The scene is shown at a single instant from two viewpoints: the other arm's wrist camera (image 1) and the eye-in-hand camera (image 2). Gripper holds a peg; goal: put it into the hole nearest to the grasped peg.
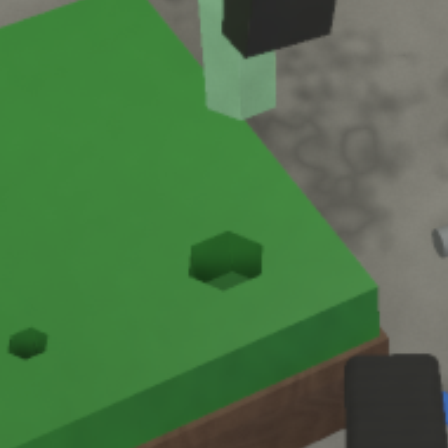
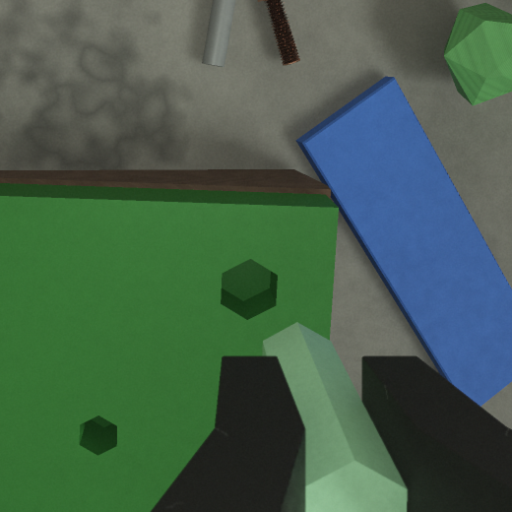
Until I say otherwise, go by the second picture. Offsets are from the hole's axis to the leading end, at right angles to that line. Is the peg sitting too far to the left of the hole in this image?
No
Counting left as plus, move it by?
5 mm
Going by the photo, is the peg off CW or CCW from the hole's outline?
It's off 2.0° CCW.
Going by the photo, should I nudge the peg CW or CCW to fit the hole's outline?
Nudge it 2.0° CW.
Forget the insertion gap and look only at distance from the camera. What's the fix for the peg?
Move it away from the camera.
